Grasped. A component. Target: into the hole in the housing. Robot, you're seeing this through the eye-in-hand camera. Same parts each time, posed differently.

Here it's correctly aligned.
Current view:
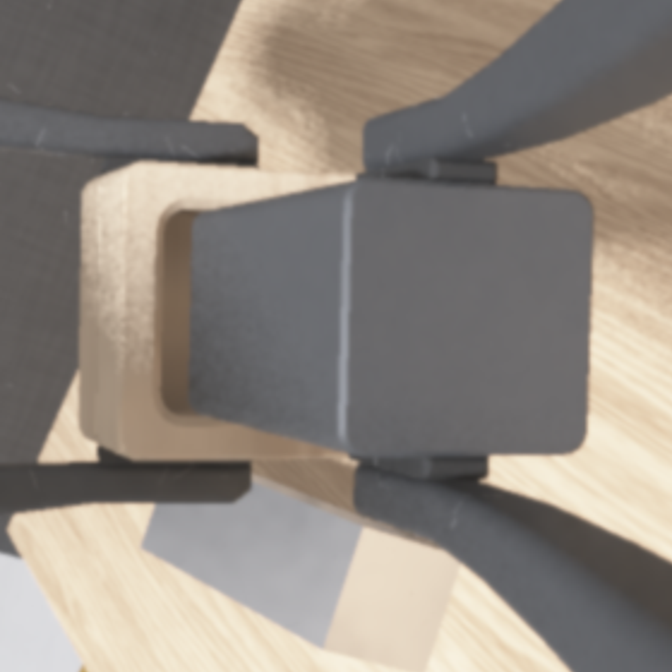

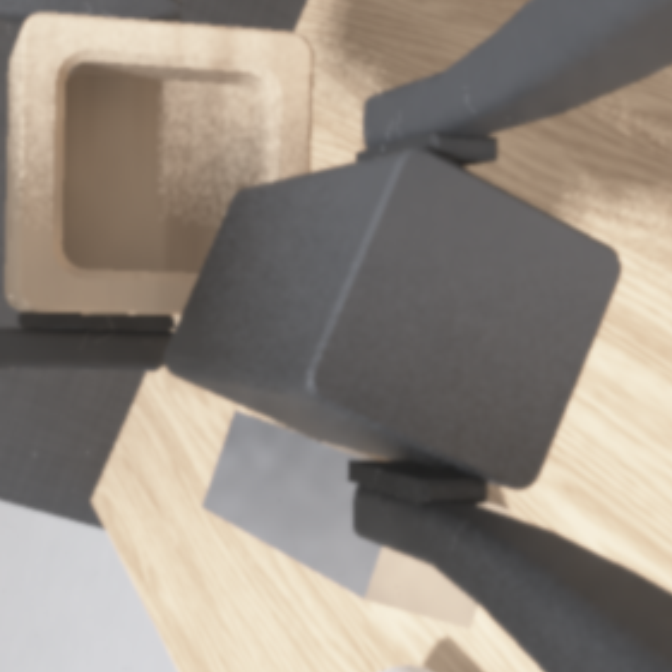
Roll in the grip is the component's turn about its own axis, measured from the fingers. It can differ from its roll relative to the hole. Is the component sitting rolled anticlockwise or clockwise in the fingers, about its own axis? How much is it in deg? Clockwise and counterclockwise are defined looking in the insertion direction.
22.7° clockwise
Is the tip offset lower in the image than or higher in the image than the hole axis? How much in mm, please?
15.6 mm lower
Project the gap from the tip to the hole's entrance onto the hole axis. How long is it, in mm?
Can't tell exactly from nearly end-on: roughly 6 to 25 mm. A look from the side would settle it.
